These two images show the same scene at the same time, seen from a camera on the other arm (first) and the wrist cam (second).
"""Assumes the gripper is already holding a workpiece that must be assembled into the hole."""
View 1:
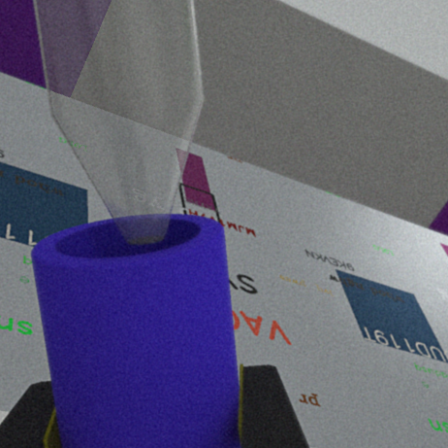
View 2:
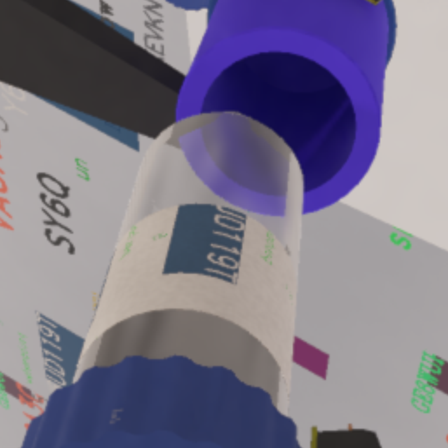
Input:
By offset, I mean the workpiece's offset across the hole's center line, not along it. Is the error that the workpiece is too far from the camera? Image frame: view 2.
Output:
Yes
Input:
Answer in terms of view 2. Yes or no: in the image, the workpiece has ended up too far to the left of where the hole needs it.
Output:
Yes
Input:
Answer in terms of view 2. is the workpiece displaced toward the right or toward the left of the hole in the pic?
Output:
toward the left
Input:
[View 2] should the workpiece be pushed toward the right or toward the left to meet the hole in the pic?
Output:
toward the right
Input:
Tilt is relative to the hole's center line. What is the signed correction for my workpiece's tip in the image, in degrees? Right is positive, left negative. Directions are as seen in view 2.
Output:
3°
